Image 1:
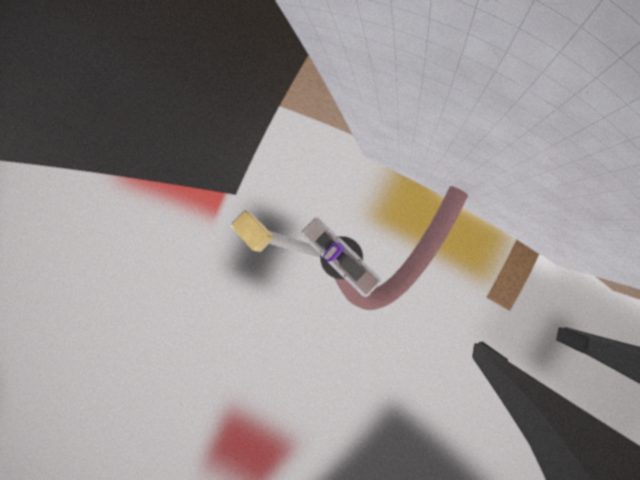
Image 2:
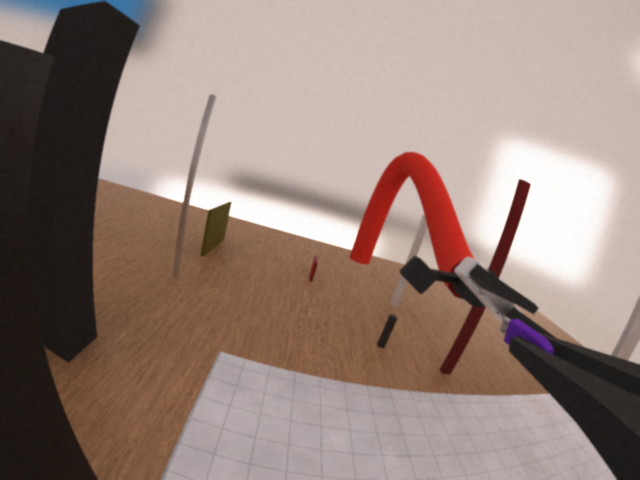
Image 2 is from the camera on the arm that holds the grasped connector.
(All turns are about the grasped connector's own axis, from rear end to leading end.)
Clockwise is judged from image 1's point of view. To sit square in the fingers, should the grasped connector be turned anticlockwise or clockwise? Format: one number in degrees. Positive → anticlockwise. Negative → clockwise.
-3
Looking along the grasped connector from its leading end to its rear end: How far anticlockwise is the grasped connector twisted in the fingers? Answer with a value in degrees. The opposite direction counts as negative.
3
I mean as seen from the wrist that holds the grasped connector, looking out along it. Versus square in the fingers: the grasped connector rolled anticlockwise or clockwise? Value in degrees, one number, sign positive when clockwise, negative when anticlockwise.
3
